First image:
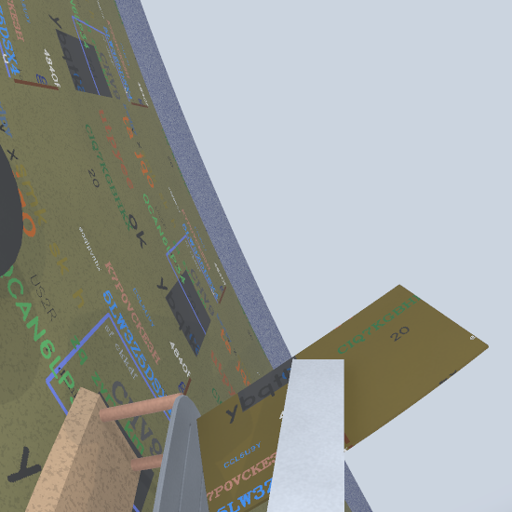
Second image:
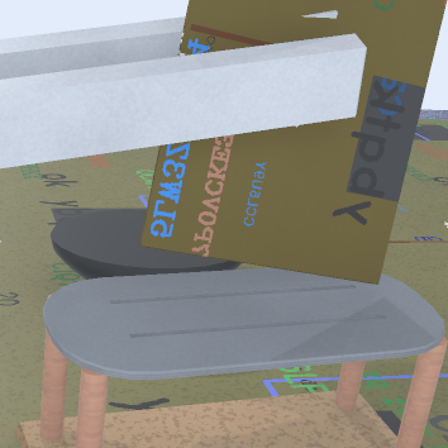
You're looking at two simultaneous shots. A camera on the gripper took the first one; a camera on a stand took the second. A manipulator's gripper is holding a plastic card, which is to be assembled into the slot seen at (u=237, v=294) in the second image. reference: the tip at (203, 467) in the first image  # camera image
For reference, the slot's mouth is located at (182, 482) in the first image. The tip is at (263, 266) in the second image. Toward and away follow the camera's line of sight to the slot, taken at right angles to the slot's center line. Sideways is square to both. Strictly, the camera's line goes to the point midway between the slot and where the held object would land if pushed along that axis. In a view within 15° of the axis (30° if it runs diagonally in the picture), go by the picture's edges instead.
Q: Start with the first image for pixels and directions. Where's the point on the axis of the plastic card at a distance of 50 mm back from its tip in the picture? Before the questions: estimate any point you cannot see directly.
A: (340, 380)
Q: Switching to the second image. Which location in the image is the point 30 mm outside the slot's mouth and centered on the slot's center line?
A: (258, 156)
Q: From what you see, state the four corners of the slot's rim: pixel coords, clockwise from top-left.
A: (113, 300), (349, 285), (352, 288), (115, 303)
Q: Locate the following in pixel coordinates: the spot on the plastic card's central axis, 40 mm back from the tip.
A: (307, 69)
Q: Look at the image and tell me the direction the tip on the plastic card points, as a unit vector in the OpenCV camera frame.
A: [-0.20, 0.97, 0.17]
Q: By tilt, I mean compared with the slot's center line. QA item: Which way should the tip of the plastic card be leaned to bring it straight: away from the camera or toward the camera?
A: The tip should be leaned 19° away from the camera.
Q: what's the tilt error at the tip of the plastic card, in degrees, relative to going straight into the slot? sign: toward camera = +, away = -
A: +19°
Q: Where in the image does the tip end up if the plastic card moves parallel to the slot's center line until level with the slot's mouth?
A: (259, 293)
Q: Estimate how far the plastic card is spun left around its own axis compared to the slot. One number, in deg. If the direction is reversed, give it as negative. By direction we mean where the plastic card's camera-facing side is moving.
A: +2
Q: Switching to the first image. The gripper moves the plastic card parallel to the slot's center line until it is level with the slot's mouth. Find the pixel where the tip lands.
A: (184, 471)
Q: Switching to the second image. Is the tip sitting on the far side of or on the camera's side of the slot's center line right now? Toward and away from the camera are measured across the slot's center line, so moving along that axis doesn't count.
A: far side
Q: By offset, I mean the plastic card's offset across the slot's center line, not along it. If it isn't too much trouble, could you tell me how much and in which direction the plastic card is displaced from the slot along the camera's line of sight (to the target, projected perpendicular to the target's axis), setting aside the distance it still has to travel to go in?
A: 2.0 mm away from the camera
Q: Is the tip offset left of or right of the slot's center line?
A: right
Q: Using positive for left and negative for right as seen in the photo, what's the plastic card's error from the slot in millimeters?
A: -4.4 mm
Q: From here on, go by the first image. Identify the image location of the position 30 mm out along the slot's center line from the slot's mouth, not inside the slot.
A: (278, 463)
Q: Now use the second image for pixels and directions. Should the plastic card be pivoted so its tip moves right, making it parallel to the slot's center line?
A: yes
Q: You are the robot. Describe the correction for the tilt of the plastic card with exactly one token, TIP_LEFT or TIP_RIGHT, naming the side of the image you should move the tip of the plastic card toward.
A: TIP_RIGHT
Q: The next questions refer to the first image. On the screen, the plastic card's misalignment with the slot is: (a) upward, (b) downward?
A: (a) upward
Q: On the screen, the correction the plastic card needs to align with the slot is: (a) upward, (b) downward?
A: (b) downward
